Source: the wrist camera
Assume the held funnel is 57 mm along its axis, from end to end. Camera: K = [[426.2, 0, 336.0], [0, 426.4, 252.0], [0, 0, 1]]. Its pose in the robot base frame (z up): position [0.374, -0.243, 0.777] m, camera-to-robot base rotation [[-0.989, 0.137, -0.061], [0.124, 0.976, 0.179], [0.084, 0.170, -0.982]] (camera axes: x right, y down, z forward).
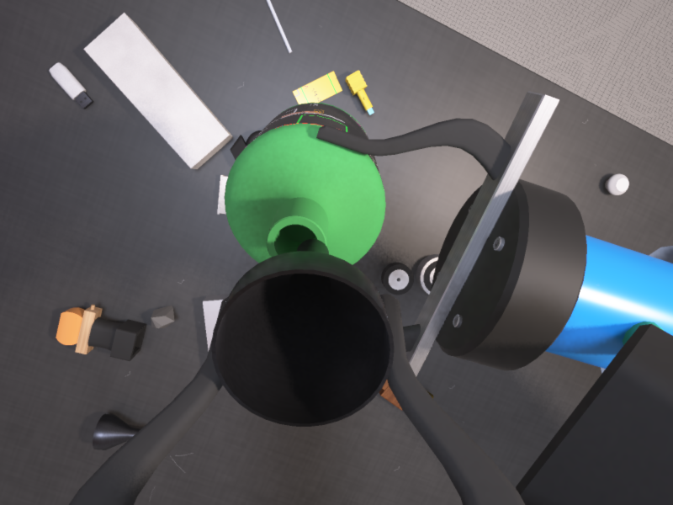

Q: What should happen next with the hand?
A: Tilt the held funnel's rear end 6° to the far side, pivoting on its leading end. Shift the held funnel 6 mm left and 2 mm to the near side. Then slide it straight in.
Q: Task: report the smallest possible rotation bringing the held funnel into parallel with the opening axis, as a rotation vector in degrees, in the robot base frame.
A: [-6, 2, 0]
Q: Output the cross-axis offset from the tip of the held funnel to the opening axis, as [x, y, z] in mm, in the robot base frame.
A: [4.9, -3.6, 0.3]
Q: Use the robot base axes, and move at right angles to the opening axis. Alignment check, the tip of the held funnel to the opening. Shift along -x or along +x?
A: +x
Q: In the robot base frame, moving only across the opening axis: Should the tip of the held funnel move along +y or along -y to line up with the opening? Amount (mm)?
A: 4 mm -y
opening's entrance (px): [296, 244]
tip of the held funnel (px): [312, 254]
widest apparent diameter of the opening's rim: 44 px
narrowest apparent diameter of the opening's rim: 40 px
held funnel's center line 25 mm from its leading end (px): [309, 286]
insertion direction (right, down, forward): [0.01, -0.43, 0.90]
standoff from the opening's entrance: 1 mm
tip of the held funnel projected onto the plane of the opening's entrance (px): [312, 253]
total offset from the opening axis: 6 mm
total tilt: 6°
